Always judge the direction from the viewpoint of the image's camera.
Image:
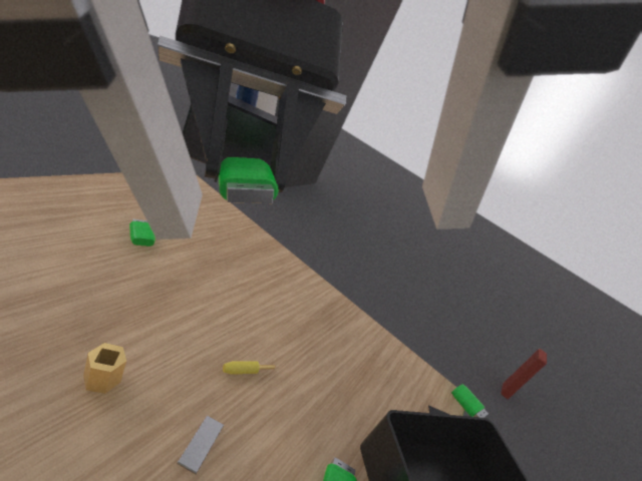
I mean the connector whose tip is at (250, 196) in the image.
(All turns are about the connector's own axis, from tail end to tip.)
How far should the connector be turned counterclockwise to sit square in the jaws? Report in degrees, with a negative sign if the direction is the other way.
-9.9
